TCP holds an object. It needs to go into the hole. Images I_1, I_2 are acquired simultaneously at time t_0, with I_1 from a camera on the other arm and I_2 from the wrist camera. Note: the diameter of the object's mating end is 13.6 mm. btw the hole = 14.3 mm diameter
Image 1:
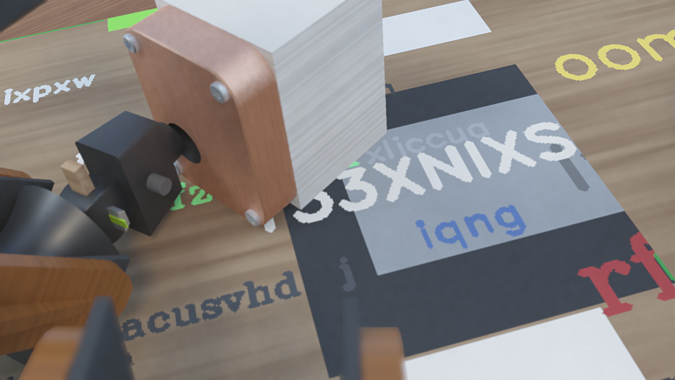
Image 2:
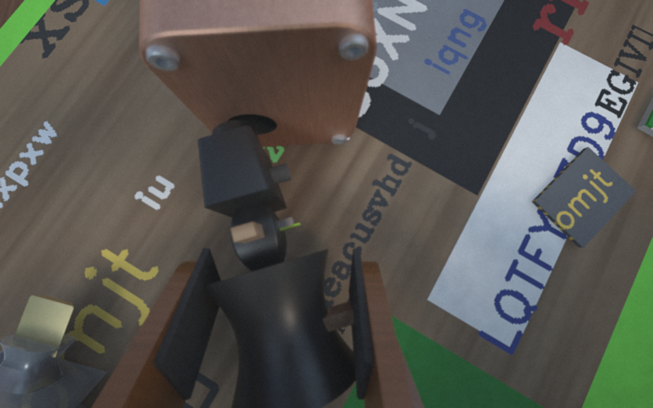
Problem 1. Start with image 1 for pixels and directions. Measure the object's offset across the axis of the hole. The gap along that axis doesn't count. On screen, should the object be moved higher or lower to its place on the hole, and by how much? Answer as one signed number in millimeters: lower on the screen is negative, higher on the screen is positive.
-4 mm
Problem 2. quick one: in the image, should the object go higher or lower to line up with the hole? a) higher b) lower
b
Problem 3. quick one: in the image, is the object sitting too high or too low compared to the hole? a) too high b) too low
a
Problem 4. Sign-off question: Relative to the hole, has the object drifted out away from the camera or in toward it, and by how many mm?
Out away from the camera, 4 mm
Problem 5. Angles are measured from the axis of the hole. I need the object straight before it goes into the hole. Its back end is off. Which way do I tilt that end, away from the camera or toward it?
Away from the camera.
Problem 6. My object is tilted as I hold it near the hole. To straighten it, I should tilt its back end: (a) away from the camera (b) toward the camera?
a
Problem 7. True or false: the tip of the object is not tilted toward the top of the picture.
False
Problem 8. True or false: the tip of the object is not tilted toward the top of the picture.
False
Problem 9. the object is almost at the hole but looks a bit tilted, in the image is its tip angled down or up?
its tip is angled up.
